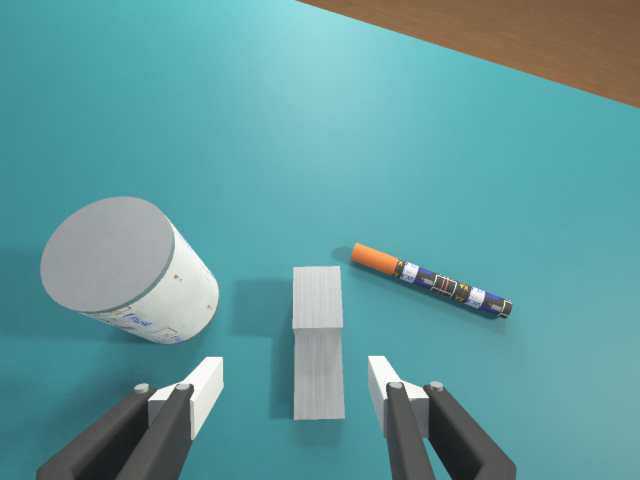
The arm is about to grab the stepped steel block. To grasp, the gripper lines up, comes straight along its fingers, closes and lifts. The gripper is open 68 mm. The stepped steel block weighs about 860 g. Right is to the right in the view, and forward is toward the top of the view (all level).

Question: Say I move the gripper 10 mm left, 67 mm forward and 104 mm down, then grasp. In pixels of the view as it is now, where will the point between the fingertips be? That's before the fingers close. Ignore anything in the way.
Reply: (292, 297)

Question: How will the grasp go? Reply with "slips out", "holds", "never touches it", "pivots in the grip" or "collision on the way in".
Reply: collision on the way in

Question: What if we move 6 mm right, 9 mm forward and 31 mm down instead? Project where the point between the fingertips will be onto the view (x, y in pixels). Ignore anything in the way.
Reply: (310, 360)

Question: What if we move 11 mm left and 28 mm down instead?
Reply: (277, 376)

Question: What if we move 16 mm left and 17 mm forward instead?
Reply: (263, 334)

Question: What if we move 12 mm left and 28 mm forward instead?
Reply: (272, 312)
